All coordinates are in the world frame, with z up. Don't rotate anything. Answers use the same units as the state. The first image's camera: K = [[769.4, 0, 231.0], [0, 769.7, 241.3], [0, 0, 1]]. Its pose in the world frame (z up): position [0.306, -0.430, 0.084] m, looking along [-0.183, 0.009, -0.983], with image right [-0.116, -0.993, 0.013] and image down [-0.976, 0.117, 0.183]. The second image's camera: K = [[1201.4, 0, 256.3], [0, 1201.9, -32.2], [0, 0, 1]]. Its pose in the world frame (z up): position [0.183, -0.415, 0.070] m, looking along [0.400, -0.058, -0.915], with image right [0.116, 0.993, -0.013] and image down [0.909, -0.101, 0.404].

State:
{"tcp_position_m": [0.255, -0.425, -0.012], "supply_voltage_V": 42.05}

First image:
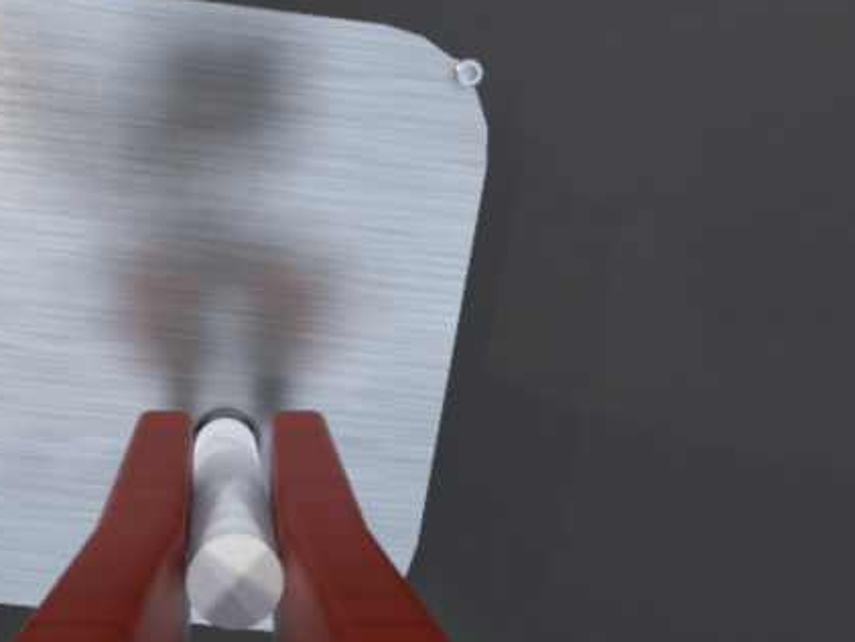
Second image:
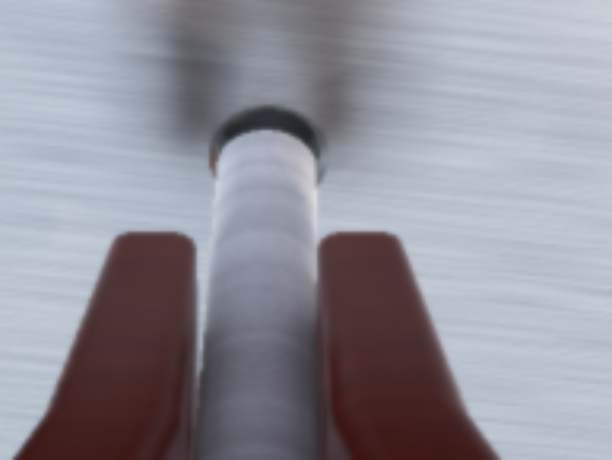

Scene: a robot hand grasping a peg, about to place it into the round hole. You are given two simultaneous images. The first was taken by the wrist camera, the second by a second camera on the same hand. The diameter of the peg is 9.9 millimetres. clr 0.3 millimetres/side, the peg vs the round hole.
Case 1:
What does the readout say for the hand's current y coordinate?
-0.425 m
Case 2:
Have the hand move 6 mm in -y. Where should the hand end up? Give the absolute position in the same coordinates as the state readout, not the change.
[0.255, -0.431, -0.012]
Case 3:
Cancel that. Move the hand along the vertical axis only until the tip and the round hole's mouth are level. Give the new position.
[0.255, -0.425, -0.014]
